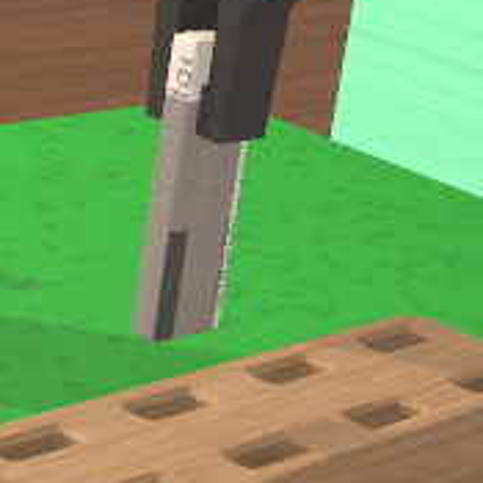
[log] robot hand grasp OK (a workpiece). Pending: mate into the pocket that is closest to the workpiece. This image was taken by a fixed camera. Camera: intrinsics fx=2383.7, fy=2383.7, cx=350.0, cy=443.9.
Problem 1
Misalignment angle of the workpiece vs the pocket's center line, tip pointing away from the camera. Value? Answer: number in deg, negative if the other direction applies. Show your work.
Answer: If it were straight, the workpiece would be seen about 70° from end-on
It's seen about 70° from end-on
Its top leans 70 - 70 = 0°
Answer: 0
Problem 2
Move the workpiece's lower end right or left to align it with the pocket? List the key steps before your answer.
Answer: Tip at (174, 331), pocket at (170, 403)
Gap along the axis ≈ 21.8 mm
Pushed straight in, it lands at (164, 402)
Its miss has a component of 6.7 px left
Scale that way ≈ 3.48 px/mm
Offset = 6.7 / 3.48 = 1.9 mm
Answer: Right
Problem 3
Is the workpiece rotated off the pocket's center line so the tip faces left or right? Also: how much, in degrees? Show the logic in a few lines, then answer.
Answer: Tip at (174, 331)
50 mm back along its center line: (200, 164)
If it were straight, that would be at (200, 164)
The difference has a component of 0.0 px right
At about 3.63 px/mm, that's 0.0 / 3.63 = 0.0 mm
Its top leans asin(0.0 / 50) = 0° that way
Answer: 0°
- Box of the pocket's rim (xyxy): [125, 387, 215, 418]
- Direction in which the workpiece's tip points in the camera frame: [-0.17, 0.91, 0.38]
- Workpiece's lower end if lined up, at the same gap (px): (181, 332)
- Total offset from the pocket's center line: 1.9 mm
